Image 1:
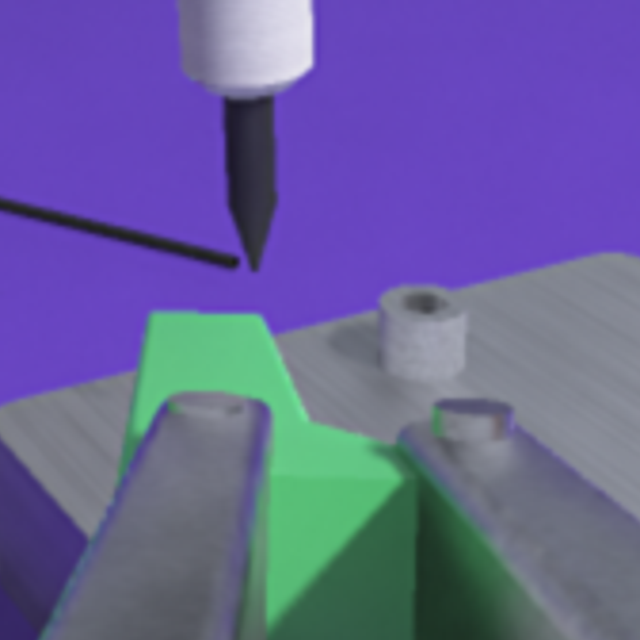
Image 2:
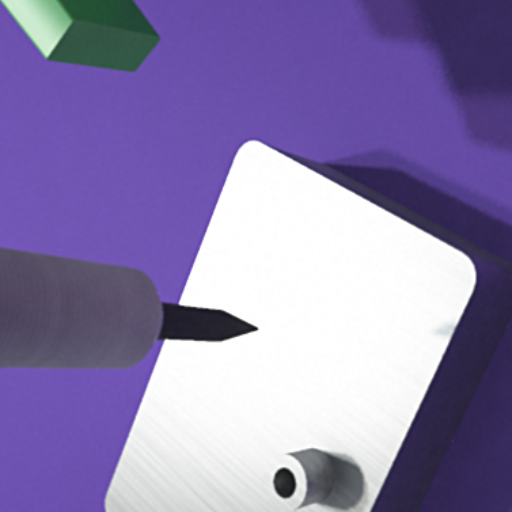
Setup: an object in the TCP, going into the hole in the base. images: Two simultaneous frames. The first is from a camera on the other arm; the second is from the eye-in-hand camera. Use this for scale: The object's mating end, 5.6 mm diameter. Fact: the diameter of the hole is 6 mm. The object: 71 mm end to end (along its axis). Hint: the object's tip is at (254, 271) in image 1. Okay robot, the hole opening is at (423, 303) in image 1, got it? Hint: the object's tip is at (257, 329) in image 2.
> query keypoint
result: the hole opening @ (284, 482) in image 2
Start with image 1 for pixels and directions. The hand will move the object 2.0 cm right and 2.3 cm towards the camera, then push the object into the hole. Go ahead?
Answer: No. That move goes the wrong way. Swing the object's back end 2° right and 2° away from the camera, pivoting on its tip. Shift the object 2.0 cm right and 2.3 cm away from the camera. Then guide it straight in.
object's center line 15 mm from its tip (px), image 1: (250, 149)
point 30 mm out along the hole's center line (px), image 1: (433, 77)
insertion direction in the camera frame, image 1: [0.01, 0.93, 0.36]
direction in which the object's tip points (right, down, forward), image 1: [0.06, 0.92, 0.39]
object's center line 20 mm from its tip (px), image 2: (157, 320)
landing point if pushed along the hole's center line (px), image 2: (313, 329)
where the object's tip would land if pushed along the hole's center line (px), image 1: (254, 382)

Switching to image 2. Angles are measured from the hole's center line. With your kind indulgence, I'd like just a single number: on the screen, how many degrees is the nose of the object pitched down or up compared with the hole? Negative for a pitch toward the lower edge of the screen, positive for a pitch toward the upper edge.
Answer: -3°

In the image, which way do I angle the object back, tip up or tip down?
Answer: Tip up

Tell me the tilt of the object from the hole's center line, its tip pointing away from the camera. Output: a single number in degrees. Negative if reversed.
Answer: 1
